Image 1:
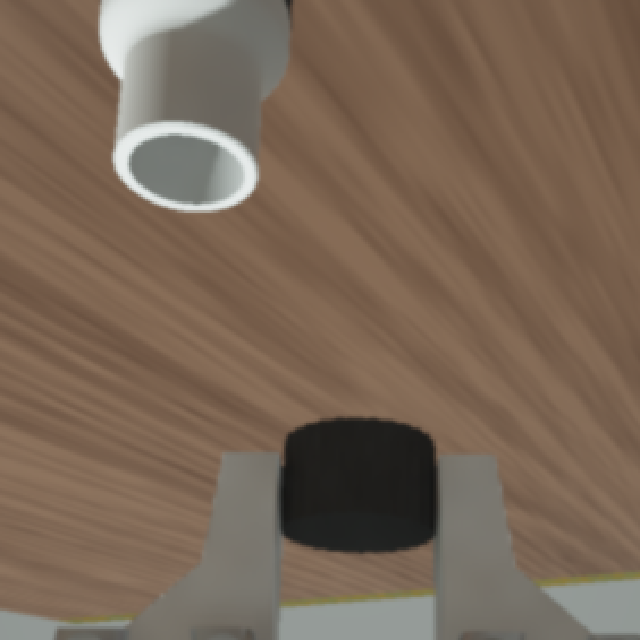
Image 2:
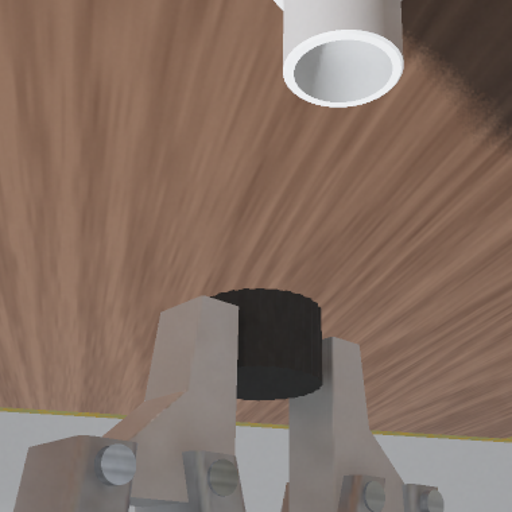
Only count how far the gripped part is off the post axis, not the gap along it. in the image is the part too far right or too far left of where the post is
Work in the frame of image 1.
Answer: too far right
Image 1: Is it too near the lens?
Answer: No
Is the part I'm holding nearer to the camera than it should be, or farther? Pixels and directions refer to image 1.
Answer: It's farther than it should be.
